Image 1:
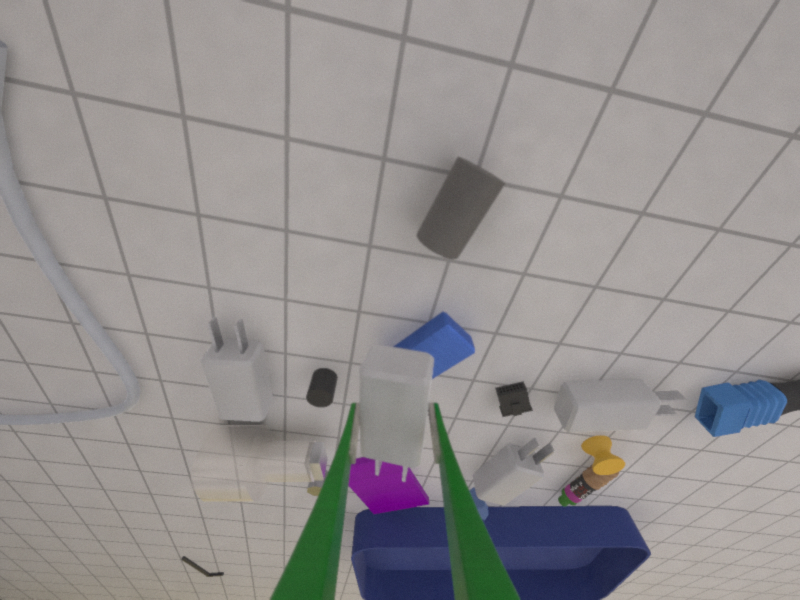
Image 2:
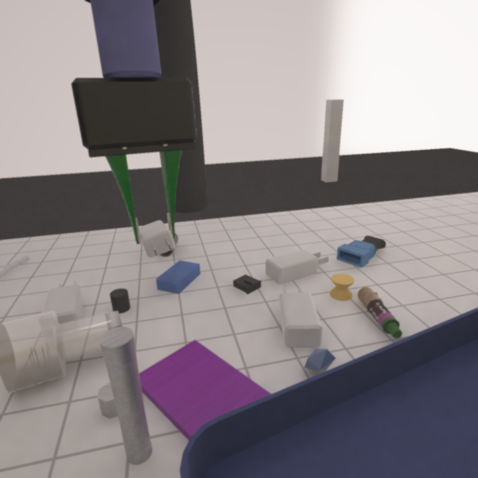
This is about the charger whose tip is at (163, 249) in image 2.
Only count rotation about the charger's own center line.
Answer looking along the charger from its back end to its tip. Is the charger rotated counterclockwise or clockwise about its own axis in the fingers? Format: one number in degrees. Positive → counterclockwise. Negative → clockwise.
-12

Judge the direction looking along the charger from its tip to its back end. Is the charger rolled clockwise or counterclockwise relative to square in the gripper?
Counterclockwise
